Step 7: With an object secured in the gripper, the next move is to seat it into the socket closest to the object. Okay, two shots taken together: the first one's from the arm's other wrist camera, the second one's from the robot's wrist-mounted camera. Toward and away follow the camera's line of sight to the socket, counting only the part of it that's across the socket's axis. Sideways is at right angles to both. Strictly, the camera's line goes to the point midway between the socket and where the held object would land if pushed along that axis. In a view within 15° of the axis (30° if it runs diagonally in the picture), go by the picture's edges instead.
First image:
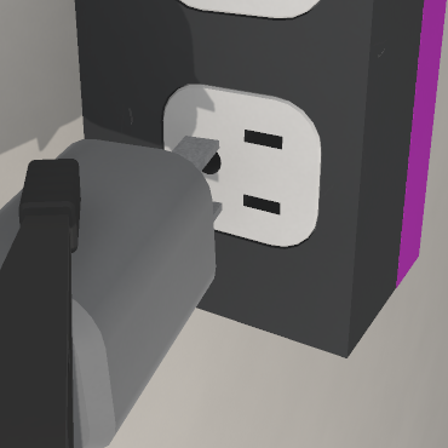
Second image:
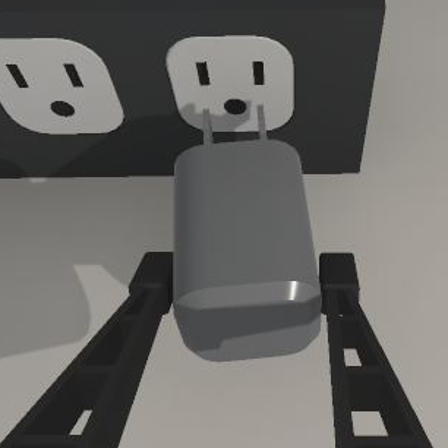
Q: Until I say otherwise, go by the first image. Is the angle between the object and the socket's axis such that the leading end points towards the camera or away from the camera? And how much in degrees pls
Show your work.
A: If it were straight, the object would be seen about 39° from end-on
It's seen about 38° from end-on
Its tail end leans 39 - 38 = 1° towards the camera, so its leading end points away from the camera
=> Away, 1°
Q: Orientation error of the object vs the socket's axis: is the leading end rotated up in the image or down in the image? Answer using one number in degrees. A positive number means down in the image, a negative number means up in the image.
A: -9
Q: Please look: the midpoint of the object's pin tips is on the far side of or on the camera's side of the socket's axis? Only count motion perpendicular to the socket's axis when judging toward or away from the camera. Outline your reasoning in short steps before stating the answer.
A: The first image: leading end at (178,168), socket at (236,166)
The second image: leading end at (236,132), socket at (232,89)
Let g be the gap along the axis, d the offset away from the first image's camera, and s the offset downward in the first image
s ≈ -6.0 mm
In the first image it looks 8.3 mm out along the axis: 0.59 g + 0.81 d + 0.03 s = 8.3
In the second image it looks 1.2 mm across the axis (right is positive): 0.77 d + 0.64 s = 1.2
Solving: g = 5.4 mm, d = 6.5 mm
=> Far side
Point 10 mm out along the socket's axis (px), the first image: (209,187)
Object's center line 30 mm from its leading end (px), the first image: (101,260)
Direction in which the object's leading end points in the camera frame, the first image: [0.47, -0.46, 0.76]
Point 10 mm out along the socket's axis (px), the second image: (231,122)
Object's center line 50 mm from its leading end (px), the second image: (249,306)
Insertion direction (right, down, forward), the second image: [-0.02, -0.90, 0.44]
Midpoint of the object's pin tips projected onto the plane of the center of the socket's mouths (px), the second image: (236,115)
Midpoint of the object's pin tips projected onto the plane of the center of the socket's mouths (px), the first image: (193,157)
